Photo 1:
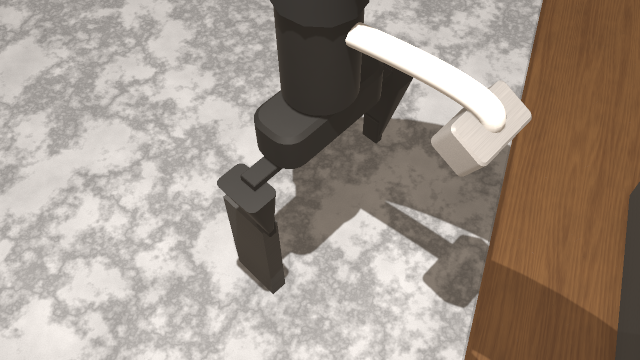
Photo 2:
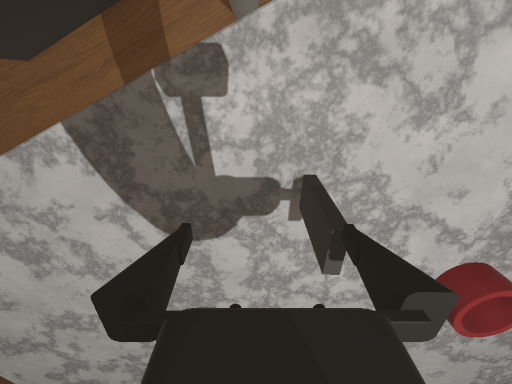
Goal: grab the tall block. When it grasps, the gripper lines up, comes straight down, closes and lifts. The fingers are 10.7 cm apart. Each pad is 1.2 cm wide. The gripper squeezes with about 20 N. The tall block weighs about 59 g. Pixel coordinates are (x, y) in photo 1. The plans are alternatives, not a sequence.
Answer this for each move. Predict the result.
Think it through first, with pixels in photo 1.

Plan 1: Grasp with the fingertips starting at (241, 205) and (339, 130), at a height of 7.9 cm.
Way in: a finger hits the tall block at (236, 196).
Answer: A finger hits the tall block on the way in.

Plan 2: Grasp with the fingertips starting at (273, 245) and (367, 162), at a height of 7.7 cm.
Way in: a finger hits the tall block at (262, 222).
Answer: A finger hits the tall block on the way in.

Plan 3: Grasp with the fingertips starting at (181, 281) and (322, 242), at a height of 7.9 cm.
Way in: clear.
The fingers overlap it by 2.6 cm from their tips.
They only catch its edge, so the first finger pushes it aside.
Answer: A finger catches its edge, and pushes it aside.

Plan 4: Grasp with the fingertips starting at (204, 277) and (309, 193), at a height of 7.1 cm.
Way in: clear.
The fingers overlap it by 3.5 cm from their tips.
Width at the pads: 1.4 cm
Once gripped, the pads press on it head-on.
Weight: about 59 g
Center of mass: (256, 243), 0.3 cm horizontally from the middle of where it's gripped
The pads can hold that.
Answer: It's held firmly, and lifts cleanly.

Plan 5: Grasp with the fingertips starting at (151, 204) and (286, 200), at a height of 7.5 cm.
Way in: clear.
The fingers overlap it by 3.1 cm from their tips.
They only catch its edge, so the first finger pushes it aside.
Answer: A finger catches its edge, and pushes it aside.
